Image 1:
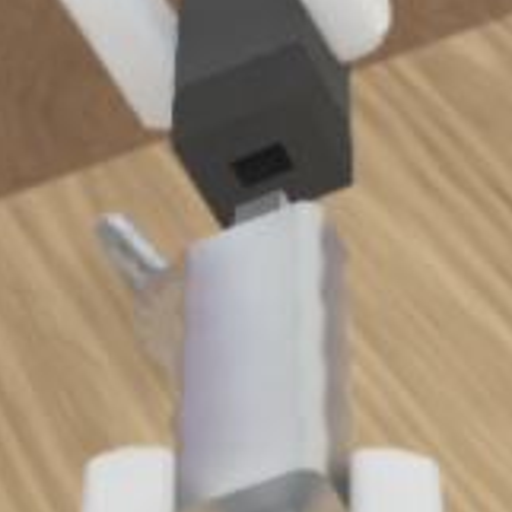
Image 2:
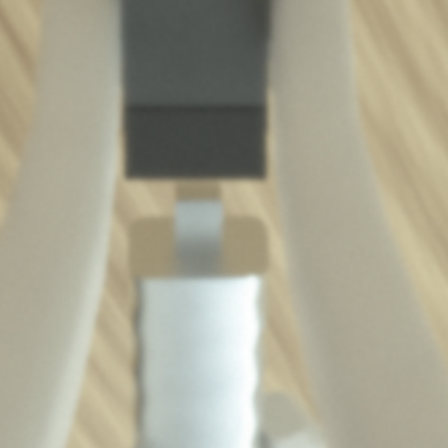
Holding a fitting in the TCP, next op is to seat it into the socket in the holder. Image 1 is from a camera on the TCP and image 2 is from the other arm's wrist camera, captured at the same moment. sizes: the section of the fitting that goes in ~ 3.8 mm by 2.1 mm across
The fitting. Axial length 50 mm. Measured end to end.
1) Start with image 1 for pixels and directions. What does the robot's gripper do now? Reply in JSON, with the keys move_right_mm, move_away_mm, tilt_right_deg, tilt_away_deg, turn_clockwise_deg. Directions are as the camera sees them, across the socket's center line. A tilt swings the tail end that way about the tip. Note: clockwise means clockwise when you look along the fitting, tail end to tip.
{"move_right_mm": -0.2, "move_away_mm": 0.2, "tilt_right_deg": 0, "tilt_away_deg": 0, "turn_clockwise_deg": -1}
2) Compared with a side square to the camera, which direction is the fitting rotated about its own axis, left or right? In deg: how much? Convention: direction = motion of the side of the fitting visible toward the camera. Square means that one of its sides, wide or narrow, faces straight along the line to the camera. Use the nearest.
26° left
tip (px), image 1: (264, 208)
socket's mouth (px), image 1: (262, 165)
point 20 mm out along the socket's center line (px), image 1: (260, 331)
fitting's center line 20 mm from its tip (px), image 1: (262, 382)
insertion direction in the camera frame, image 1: [0.00, -0.67, 0.74]
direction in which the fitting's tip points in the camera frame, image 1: [0.00, -0.67, 0.74]
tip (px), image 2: (198, 192)
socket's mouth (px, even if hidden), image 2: (195, 139)
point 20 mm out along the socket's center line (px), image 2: (195, 312)
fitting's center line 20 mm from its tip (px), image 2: (198, 357)
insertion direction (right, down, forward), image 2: [0.00, -0.79, -0.61]
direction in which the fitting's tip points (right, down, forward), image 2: [0.00, -0.79, -0.61]
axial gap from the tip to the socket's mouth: 5.7 mm
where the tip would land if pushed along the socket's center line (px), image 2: (198, 140)
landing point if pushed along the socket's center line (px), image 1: (264, 163)
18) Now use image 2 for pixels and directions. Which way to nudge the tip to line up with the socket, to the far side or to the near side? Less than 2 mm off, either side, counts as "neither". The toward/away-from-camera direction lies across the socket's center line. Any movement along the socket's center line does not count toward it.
neither
